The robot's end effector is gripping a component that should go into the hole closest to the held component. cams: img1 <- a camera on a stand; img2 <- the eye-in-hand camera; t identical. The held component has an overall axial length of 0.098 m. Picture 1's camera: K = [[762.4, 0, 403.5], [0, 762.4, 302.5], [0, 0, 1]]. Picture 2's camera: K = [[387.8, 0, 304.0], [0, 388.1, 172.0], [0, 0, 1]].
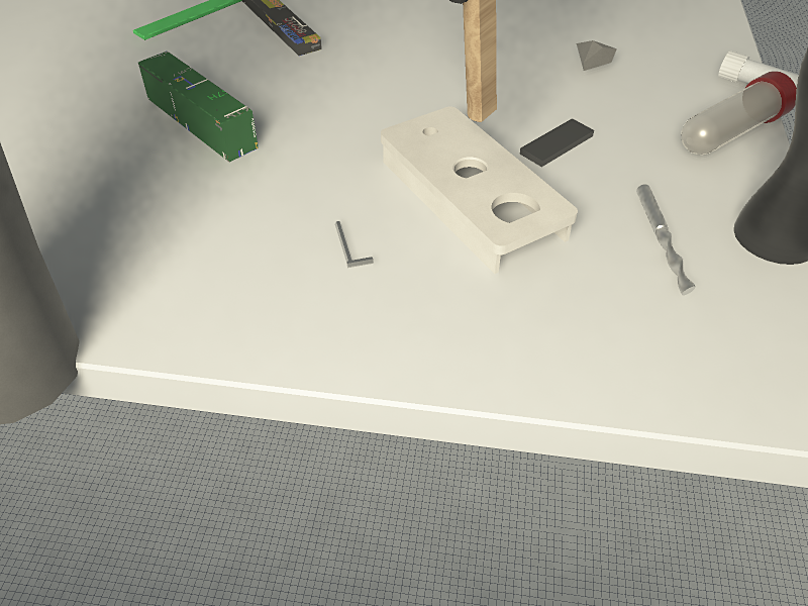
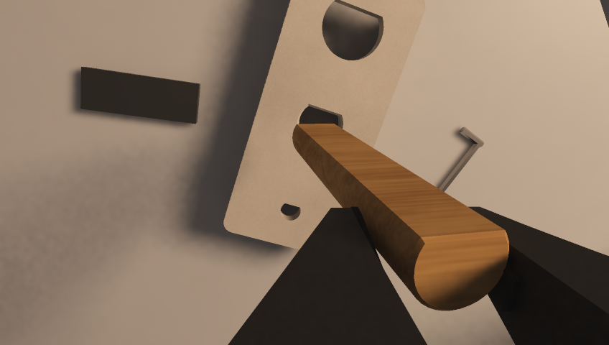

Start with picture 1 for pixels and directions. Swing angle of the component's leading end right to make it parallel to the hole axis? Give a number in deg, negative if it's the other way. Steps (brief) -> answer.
Leading end at (482, 113)
50 mm back along its center line: (480, 38)
If it were straight, that would be at (489, 35)
The difference has a component of 8.3 px left
At about 1.81 px/mm, that's 8.3 / 1.81 = 4.6 mm
Its tail end leans asin(4.6 / 50) = 5° that way, so its leading end points right
So: -5
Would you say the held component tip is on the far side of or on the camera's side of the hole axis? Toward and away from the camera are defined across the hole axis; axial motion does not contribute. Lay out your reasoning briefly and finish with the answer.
Picture 1: leading end at (482, 113), hole at (470, 167)
Picture 2: leading end at (314, 136), hole at (320, 124)
Let g be the gap along the axis, d the offset away from picture 1's camera, and s the offset to the right in picture 1
s ≈ 4.4 mm
In picture 1 it looks 32.4 mm out along the axis: 0.81 g + 0.59 d = 32.4
In picture 2 it looks 5.1 mm across the axis (down is positive): 0.96 d - 0.27 s = 5.1
Solving: g = 35.2 mm, d = 6.6 mm
So: far side
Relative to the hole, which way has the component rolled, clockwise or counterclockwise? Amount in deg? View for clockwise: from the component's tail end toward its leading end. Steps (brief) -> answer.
Across its leading end, its midline runs from (473, 110) to (491, 117)
Matched to the hole, that would run from (476, 108) to (488, 118)
So it's rolled about 18° counterclockwise
So: counterclockwise, 18 degrees
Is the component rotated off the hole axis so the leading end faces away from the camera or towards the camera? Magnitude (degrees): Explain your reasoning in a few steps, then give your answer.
If it were straight, the component would be seen about 58° from end-on
It's seen about 54° from end-on
Its tail end leans 58 - 54 = 4° towards the camera, so its leading end points away from the camera
So: away, 4 degrees
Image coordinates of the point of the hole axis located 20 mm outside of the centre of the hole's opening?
(472, 141)
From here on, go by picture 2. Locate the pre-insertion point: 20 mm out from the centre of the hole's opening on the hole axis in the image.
(327, 130)
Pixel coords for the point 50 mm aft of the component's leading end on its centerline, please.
(357, 174)
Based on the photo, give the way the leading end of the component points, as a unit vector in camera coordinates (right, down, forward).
[-0.22, -0.29, 0.93]
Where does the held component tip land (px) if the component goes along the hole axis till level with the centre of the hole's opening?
(304, 124)
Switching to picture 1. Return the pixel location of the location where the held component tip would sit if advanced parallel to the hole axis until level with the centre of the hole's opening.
(478, 162)
